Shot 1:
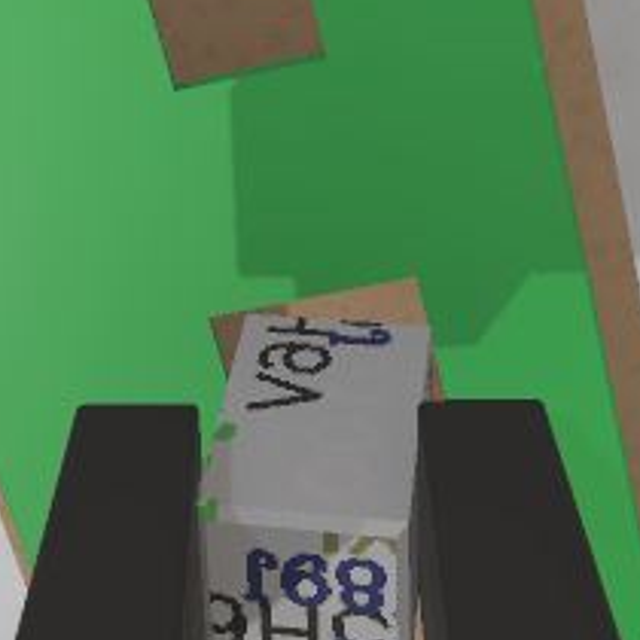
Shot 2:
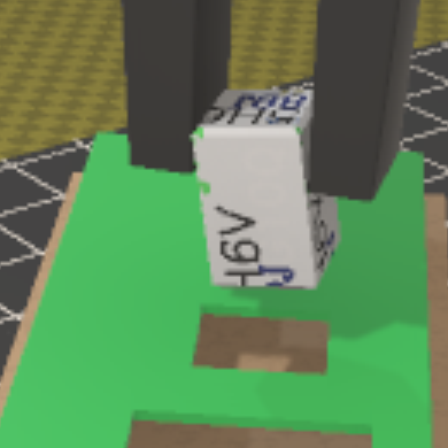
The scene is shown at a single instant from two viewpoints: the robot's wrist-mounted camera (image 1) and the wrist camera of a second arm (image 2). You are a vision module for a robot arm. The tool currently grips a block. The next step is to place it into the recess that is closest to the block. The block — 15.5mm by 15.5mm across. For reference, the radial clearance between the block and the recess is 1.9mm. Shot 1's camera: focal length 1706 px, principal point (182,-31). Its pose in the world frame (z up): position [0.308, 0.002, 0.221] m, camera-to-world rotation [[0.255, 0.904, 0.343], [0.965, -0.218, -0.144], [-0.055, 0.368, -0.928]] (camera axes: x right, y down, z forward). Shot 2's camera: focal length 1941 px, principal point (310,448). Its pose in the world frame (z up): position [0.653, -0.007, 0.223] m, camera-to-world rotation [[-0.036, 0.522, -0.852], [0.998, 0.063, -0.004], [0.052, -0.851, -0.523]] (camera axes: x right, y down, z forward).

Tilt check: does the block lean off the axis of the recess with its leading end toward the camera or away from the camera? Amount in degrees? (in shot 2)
Away, 1°

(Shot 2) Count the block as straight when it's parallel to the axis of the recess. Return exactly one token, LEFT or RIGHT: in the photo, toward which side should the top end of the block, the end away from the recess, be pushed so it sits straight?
RIGHT

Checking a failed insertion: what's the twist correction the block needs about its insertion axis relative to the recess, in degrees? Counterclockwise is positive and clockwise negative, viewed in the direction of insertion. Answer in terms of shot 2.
12°

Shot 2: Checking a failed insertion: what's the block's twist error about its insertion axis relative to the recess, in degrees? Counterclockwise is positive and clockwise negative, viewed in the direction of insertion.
-12°

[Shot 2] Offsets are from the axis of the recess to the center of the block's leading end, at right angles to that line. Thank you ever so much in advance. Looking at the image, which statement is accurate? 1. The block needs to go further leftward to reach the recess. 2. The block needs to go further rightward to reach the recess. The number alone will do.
1

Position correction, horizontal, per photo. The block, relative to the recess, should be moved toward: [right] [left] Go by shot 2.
Left

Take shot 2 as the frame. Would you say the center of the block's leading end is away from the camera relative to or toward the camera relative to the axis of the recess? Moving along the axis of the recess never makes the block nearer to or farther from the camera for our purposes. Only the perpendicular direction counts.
Away
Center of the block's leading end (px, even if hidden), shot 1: (340,388)
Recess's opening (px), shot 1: (335,384)
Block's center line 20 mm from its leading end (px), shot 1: (311,554)
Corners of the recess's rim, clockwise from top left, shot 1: (208,317), (416,277), (458,450), (258,486)
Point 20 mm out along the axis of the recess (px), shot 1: (341,529)
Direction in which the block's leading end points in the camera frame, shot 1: [0.20, -0.41, 0.89]
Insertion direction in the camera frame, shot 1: [0.06, -0.37, 0.93]
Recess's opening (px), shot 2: (262,338)
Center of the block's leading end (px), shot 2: (278,266)
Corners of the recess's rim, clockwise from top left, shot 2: (202,304), (329,312), (326,375), (191,366)
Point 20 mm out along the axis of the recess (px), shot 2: (268,214)
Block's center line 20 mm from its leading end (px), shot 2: (262,140)
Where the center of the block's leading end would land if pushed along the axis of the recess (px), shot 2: (275,320)
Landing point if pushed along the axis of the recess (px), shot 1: (337,329)

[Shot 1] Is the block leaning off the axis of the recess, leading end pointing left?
No

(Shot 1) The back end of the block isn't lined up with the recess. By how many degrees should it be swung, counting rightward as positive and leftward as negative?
+8°
